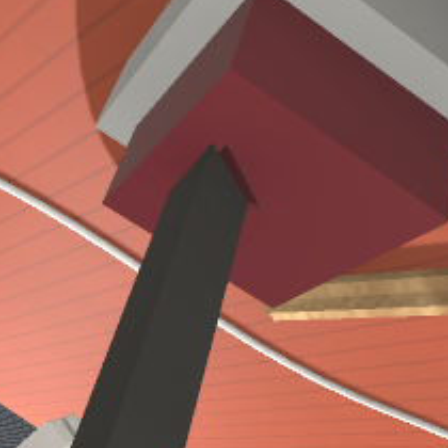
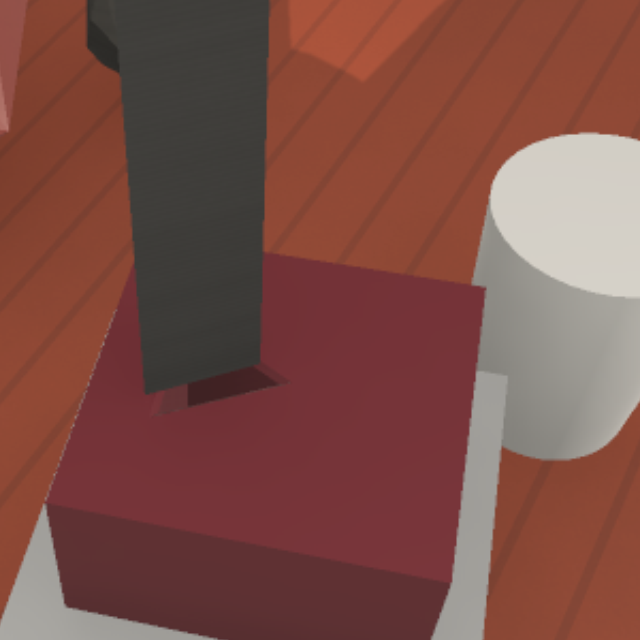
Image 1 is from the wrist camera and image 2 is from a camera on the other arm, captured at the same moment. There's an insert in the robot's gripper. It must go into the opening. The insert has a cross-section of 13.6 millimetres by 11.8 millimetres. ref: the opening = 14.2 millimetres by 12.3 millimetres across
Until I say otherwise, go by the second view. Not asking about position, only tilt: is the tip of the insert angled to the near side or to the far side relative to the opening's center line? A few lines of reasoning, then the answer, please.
If it were straight, the insert would be seen about 41° from end-on
It's seen about 47° from end-on
Its back end leans 47 - 41 = 6° to the far side, so its tip points to the near side
Answer: near side

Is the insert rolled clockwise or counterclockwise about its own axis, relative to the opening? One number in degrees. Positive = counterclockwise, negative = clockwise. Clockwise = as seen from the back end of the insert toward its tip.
3

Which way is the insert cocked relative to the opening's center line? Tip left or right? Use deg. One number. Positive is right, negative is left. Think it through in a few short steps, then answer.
Tip at [190, 356]
30 mm back along its center line: [182, 121]
If it were straight, that would be at [189, 142]
The difference has a component of 7.2 px left
At about 10.83 px/mm, that's 7.2 / 10.83 = 0.7 mm
Its back end leans asin(0.7 / 30) = 1° that way, so its tip points right
Answer: 1

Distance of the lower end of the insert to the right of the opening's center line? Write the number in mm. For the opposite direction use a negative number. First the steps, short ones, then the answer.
Tip at [190, 356], opening at [208, 368]
Gap along the axis ≈ 1.1 mm
Pushed straight in, it lands at [190, 362]
Its miss has a component of 17.3 px left
Scale that way ≈ 8.85 px/mm
Offset = 17.3 / 8.85 = 2.0 mm
Answer: -2.0

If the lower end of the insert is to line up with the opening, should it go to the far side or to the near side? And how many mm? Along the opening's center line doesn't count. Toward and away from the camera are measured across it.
0.7 mm to the near side
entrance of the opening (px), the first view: [219, 183]
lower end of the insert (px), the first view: [209, 180]
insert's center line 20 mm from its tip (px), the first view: [181, 266]
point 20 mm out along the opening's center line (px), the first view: [190, 276]
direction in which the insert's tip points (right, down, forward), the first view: [0.33, -0.70, 0.63]
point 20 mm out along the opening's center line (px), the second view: [209, 237]
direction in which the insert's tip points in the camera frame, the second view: [0.04, 0.67, 0.74]
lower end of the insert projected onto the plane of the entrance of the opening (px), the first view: [210, 175]

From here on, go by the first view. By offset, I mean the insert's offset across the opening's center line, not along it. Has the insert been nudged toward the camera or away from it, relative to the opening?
Toward it

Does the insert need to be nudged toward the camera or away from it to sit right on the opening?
Away from it
